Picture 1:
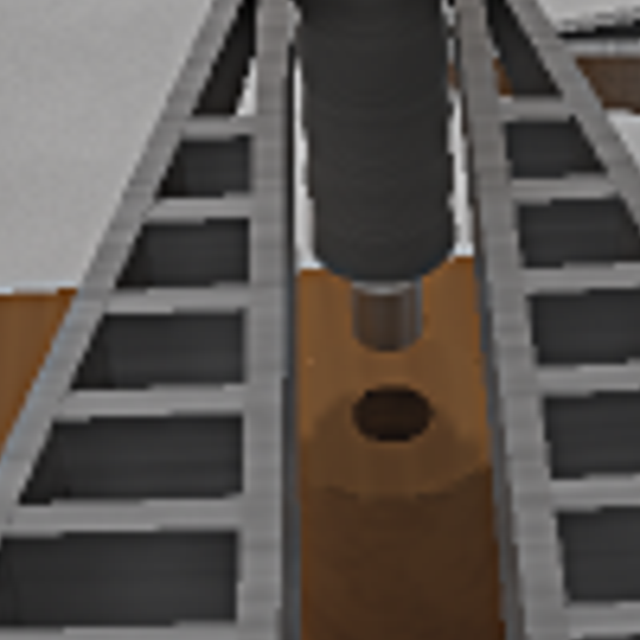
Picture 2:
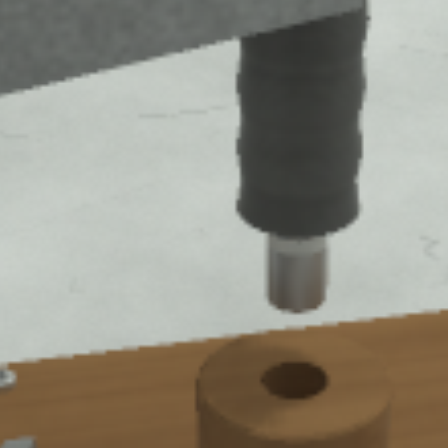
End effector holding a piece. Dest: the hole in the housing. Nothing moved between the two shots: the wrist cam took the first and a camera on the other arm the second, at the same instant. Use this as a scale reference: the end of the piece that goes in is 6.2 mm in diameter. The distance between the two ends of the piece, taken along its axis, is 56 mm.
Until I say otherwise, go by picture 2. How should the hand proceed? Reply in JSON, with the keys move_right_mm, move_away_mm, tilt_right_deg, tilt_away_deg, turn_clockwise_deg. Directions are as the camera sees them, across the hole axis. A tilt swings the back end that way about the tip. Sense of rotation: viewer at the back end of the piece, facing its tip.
{"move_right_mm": 0.0, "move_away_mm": 0.0, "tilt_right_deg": 0, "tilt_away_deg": 0, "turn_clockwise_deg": 0}
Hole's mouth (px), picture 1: [392, 413]
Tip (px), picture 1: [388, 328]
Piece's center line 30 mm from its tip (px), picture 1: [372, 41]
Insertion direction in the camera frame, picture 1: [0.09, 0.82, 0.56]
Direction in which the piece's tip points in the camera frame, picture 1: [0.09, 0.82, 0.56]
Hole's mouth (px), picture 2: [294, 379]
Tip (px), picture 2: [296, 297]
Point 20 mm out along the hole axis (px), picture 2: [298, 212]
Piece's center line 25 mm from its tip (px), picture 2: [301, 66]
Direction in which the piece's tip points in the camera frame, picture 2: [-0.02, 0.79, 0.61]
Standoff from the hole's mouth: 10.2 mm
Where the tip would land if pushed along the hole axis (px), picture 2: [294, 379]
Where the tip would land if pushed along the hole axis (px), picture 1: [392, 413]
